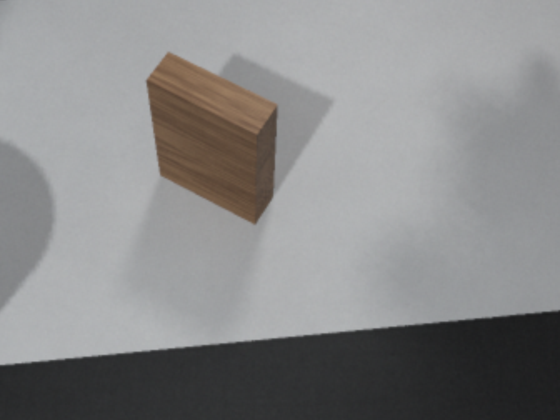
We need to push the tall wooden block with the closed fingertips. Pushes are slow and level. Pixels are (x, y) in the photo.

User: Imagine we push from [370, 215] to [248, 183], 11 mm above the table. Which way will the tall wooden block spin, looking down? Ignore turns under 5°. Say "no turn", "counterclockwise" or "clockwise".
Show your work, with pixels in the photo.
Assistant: In the photo, it goes mostly left.
The center of mass is at [214, 142]. Projected to the push's height, it's at [215, 175].
The push's line passes through the center of mass.
Pushing left, through the center of mass, slides it with almost no turn.
Answer: no turn
